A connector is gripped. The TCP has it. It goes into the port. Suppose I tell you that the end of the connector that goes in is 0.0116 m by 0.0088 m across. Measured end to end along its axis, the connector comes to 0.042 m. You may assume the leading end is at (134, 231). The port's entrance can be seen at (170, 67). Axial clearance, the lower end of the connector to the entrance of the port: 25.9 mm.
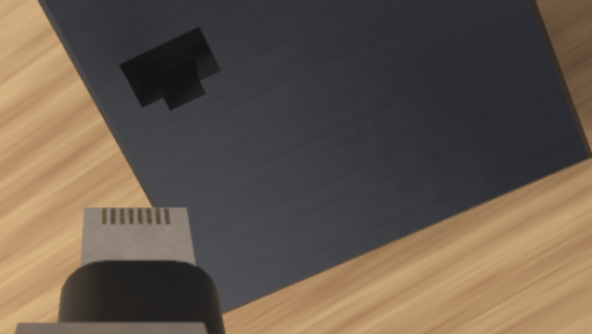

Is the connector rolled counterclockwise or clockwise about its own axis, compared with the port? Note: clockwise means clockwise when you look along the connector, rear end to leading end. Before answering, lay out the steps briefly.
Across its leading end, its midline runs from (84, 231) to (185, 231)
Matched to the port, that would run from (89, 251) to (180, 211)
So it's rolled about 27° clockwise
Answer: clockwise
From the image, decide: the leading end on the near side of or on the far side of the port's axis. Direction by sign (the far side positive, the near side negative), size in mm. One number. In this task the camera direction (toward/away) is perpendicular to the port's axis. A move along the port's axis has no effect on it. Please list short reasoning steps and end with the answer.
Leading end at (134, 231), port at (170, 67)
Gap along the axis ≈ 25.9 mm
Pushed straight in, it lands at (130, 135)
Its miss has a component of 63.3 px to the far side
Scale that way ≈ 6.58 px/mm
Offset = 63.3 / 6.58 = 9.6 mm
Answer: 9.6
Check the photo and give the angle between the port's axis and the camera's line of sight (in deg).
21°
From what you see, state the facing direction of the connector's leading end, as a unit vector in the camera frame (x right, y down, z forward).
[0.00, -0.32, 0.95]
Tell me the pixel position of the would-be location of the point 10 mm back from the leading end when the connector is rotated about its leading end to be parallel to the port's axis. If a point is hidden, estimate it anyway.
(137, 282)
